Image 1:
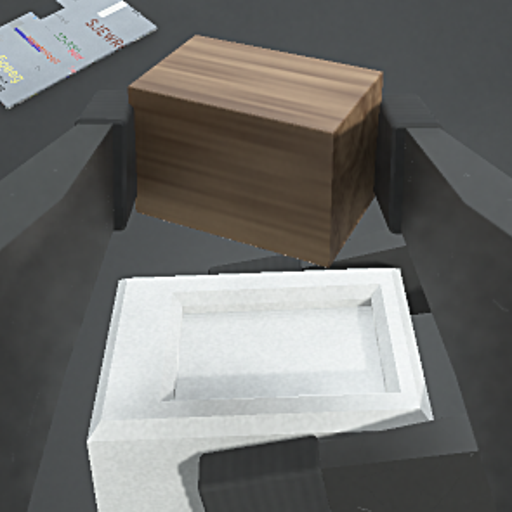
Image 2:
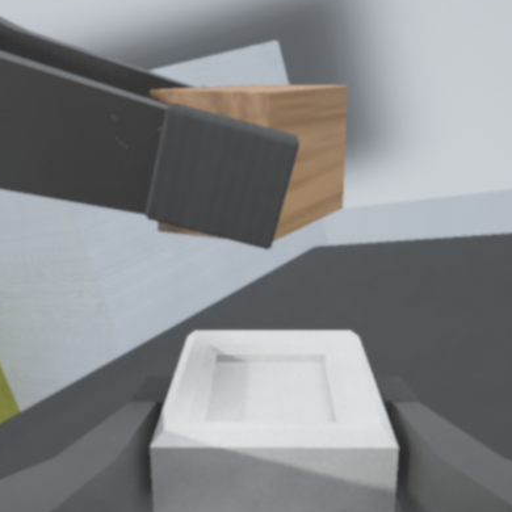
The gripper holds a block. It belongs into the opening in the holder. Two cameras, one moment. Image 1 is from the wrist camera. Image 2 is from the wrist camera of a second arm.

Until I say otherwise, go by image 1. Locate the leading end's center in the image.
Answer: (257, 204)
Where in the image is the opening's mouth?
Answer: (277, 338)
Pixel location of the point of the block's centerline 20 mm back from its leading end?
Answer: (257, 95)
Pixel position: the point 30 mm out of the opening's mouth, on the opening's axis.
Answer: (271, 197)
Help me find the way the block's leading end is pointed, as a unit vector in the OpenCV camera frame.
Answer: [0.00, 0.91, 0.40]
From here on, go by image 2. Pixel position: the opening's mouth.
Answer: (270, 377)
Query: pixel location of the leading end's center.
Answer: (257, 219)
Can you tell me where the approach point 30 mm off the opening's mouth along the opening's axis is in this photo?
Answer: (270, 224)
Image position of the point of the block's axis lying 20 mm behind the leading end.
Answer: (256, 105)
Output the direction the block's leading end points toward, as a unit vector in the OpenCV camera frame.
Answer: [0.00, 0.94, 0.35]
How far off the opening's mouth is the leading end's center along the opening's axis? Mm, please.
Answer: 30.5 mm
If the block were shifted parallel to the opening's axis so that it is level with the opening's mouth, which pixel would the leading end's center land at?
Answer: (257, 373)
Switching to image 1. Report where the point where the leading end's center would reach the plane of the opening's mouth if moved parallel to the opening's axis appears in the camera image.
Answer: (265, 348)
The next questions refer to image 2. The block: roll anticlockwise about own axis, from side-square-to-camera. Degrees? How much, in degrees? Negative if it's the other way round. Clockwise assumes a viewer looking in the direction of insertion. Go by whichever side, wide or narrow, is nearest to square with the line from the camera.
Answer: -27
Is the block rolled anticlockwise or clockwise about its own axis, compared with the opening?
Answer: clockwise
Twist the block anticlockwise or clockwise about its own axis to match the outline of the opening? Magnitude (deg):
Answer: anticlockwise, 26°
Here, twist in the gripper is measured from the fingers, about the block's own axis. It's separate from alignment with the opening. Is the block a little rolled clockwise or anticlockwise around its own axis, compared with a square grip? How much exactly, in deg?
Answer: clockwise, 26°
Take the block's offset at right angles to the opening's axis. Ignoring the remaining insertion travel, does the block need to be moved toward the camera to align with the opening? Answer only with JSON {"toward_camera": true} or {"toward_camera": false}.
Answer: {"toward_camera": true}
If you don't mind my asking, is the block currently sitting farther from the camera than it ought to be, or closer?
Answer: farther
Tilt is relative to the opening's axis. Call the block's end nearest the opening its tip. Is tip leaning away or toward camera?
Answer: away
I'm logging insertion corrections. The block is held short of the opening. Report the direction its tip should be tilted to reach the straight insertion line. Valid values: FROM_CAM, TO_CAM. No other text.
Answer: TO_CAM
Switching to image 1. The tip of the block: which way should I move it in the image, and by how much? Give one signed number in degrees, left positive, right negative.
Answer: -2°
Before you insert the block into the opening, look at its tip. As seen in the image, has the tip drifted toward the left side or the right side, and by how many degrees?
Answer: The left side, 2 degrees
